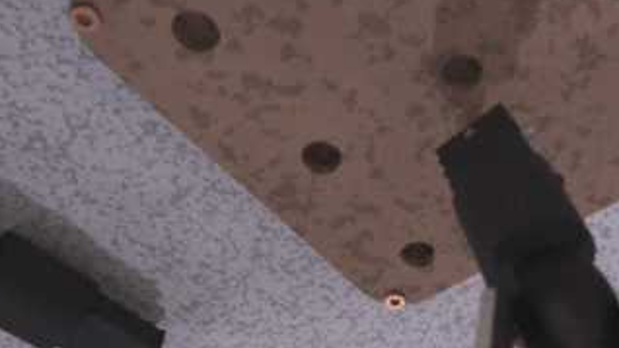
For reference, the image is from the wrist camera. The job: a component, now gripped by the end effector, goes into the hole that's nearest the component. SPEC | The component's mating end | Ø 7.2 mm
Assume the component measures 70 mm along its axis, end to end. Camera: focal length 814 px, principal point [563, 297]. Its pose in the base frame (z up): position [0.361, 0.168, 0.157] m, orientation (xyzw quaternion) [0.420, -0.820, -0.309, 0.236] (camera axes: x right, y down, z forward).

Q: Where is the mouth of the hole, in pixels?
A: [463, 73]

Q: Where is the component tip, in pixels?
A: [469, 124]

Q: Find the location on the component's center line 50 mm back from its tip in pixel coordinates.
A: [549, 280]

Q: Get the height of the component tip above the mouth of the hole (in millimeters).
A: 4 mm

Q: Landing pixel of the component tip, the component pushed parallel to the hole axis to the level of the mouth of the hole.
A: [468, 114]

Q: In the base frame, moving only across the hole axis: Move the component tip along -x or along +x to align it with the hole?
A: +x

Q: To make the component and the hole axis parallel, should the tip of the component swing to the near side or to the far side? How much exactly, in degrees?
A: Near side, 1.1°

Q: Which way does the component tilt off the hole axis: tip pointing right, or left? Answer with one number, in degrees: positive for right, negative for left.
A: -12.6

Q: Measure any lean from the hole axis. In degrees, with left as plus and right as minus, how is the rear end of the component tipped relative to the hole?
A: -12.6°

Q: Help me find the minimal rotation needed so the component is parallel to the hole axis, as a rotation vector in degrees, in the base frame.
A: [-11, 6, 0]

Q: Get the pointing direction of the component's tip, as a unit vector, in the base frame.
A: [0.10, 0.19, -0.98]

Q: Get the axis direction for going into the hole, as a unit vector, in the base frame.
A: [0.00, 0.00, -1.00]

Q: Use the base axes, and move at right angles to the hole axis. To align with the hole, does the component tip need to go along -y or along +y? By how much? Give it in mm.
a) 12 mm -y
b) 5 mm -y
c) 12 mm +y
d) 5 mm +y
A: b

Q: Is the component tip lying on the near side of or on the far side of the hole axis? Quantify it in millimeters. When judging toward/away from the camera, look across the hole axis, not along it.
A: Far side, 9 mm
